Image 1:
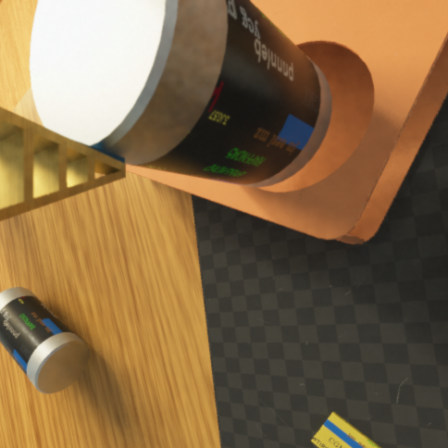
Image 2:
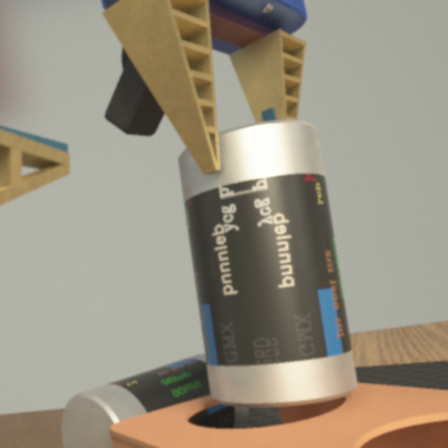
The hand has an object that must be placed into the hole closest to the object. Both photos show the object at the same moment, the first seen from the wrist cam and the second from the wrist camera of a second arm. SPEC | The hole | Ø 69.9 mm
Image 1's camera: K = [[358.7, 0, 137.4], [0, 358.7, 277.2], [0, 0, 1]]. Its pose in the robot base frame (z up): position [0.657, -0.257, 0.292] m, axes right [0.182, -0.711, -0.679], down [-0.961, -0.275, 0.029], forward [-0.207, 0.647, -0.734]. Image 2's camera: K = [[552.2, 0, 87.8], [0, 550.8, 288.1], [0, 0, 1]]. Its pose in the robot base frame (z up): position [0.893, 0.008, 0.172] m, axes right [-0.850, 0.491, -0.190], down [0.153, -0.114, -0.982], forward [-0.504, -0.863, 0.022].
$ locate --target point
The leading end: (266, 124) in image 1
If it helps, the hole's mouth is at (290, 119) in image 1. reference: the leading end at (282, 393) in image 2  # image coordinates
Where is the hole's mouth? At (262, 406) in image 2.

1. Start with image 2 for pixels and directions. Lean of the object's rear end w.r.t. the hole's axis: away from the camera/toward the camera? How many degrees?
3° away

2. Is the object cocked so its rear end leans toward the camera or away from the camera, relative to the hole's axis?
Away

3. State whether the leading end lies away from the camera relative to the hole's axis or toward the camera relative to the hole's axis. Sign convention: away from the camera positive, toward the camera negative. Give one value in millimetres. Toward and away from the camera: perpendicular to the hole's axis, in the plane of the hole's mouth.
-3.7

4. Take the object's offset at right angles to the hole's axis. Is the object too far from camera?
No

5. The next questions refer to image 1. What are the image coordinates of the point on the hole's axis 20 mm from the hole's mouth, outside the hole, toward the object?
(273, 106)

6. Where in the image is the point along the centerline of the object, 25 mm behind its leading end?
(241, 112)

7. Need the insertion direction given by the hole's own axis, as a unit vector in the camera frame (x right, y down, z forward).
[0.68, -0.03, 0.73]

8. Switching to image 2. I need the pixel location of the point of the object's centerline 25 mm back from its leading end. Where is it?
(273, 337)

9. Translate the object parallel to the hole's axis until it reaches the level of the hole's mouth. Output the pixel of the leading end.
(284, 405)

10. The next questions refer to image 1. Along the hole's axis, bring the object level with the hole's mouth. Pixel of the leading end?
(270, 127)

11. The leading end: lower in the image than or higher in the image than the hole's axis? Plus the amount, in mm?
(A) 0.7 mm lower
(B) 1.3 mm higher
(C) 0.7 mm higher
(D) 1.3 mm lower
D
